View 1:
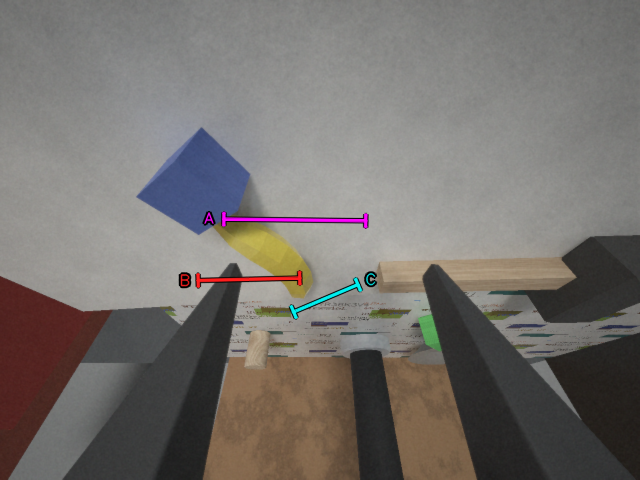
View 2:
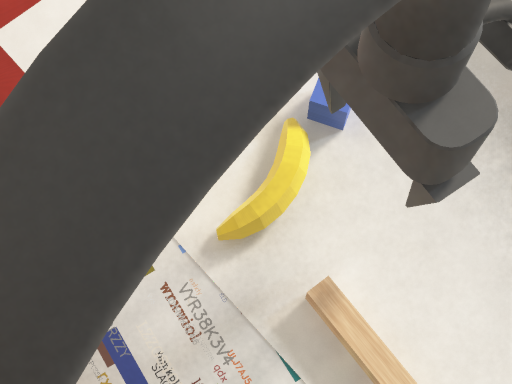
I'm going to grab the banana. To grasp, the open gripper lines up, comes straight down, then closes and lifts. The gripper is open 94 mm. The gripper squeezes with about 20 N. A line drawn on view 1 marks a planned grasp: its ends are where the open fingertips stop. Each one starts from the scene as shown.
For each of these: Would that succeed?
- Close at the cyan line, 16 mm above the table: No.
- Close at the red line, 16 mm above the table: No.
